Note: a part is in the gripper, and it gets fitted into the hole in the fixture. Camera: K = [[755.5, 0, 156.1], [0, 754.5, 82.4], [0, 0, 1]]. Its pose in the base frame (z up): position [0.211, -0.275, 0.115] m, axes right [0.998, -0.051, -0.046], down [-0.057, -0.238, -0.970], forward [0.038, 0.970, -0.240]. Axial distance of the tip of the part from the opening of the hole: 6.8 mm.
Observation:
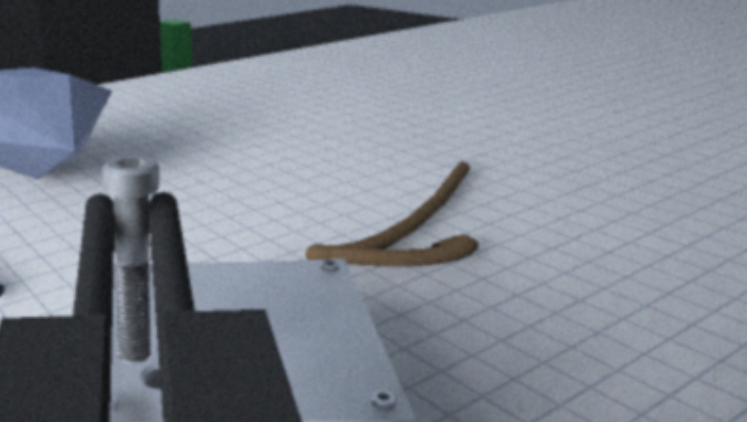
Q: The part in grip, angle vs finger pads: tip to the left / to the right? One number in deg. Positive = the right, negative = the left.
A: 0
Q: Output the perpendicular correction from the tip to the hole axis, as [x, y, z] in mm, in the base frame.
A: [6.3, 1.2, 0.0]
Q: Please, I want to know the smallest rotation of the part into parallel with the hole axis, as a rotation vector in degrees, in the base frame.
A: [1, -2, 0]
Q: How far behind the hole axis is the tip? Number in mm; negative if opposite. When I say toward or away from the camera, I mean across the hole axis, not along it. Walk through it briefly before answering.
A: Tip at [134, 355], hole at [162, 375]
Gap along the axis ≈ 6.8 mm
Pushed straight in, it lands at [135, 380]
Its miss has a component of 3.2 px toward the viewer
Scale that way ≈ 2.59 px/mm
Offset = 3.2 / 2.59 = 1.2 mm
=> -1.2
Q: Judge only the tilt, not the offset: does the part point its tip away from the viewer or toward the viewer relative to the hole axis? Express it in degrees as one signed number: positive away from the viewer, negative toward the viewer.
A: -1
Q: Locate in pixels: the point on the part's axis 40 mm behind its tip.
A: [131, 194]
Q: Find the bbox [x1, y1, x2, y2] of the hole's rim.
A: [144, 364, 179, 386]
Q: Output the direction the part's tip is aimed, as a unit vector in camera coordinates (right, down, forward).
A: [0.01, 0.98, 0.22]
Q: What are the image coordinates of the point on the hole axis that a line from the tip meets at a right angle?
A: [160, 350]
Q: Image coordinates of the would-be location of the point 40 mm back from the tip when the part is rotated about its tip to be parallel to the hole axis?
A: [124, 196]
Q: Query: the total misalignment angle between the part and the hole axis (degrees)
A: 2°
